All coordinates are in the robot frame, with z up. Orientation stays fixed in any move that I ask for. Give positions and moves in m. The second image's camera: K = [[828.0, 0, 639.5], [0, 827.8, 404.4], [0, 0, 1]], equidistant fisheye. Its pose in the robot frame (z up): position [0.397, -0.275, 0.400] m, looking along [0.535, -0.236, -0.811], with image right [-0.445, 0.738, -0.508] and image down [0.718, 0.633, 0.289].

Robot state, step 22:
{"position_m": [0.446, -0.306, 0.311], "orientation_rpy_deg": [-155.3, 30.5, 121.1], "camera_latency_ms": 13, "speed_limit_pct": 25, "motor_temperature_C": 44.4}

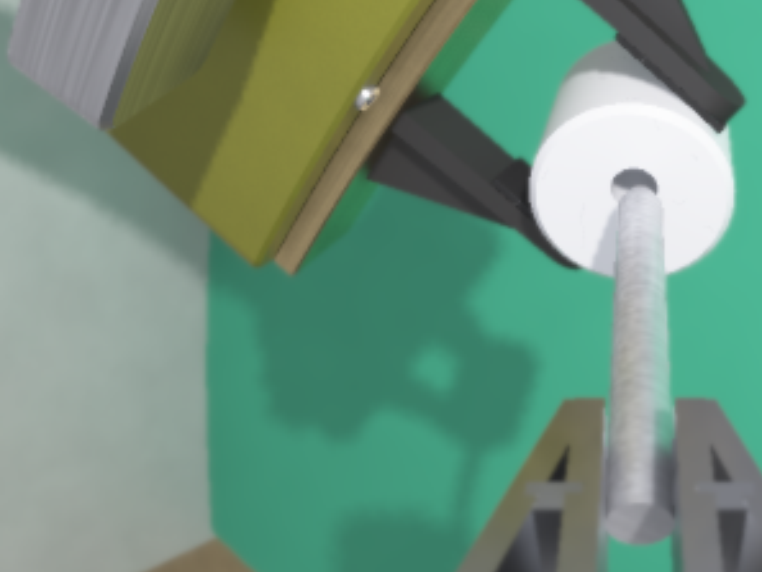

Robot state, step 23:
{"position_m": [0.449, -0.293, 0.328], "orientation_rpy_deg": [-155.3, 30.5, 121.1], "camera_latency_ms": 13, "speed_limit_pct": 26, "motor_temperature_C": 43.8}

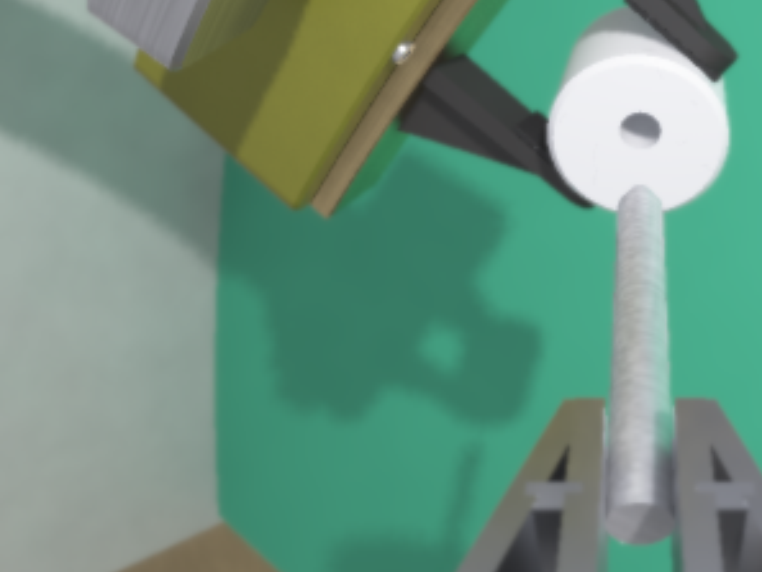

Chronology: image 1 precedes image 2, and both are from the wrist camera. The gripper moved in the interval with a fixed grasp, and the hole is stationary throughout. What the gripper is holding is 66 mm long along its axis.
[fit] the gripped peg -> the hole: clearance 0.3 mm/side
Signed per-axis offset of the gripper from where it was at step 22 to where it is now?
[0.003, 0.013, 0.017]
